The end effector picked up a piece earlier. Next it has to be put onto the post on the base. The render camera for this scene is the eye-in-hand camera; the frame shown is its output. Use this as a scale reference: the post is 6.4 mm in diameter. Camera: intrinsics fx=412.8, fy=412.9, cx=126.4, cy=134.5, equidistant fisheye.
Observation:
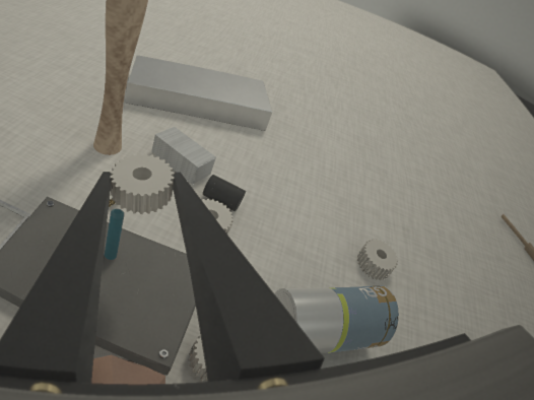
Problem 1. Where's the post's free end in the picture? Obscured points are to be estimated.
(117, 211)
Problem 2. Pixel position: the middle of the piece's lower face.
(141, 191)
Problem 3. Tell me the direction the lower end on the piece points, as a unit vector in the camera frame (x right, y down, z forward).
[0.00, 0.81, 0.59]
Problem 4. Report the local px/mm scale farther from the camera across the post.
1.6
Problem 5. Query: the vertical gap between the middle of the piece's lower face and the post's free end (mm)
13.6 mm
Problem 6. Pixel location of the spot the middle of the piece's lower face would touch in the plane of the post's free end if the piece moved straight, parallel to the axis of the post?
(137, 213)
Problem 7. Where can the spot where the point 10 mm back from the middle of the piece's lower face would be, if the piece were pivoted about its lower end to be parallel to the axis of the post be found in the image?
(145, 174)
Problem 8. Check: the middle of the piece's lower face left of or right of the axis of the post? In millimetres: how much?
Right, 8.6 mm
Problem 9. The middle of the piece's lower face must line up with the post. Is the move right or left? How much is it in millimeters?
Left, 8.6 mm
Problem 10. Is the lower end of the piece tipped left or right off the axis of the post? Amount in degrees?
Right, 7°
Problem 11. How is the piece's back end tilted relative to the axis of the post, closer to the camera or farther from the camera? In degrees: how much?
Closer, 2°
